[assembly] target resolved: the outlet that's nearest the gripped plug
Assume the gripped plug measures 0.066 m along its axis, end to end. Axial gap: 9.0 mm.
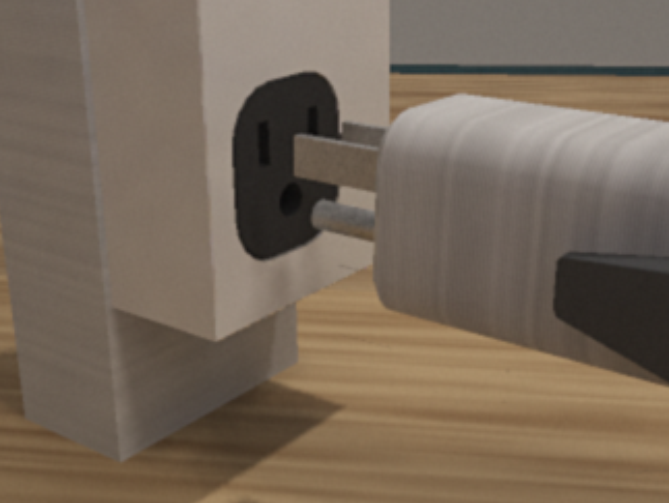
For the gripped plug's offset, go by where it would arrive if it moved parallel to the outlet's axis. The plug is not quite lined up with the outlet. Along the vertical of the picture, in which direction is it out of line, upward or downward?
Downward

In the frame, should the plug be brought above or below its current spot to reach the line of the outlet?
Above

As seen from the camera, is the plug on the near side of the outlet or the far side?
near

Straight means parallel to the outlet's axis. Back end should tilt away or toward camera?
toward

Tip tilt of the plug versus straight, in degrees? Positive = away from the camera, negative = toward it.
-2°

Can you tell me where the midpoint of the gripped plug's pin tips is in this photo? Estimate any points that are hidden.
[318, 178]

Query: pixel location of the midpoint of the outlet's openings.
[289, 166]

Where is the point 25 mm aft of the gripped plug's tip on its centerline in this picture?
[457, 207]

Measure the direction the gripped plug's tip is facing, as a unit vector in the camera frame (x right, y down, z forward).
[-0.79, -0.20, 0.57]

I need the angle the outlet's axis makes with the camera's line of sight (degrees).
52 degrees

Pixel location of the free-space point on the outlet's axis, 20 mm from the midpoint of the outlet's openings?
[389, 185]

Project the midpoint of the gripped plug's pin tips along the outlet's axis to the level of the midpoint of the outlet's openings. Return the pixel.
[275, 170]

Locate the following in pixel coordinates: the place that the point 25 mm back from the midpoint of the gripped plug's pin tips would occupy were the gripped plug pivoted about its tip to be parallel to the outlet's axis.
[454, 205]
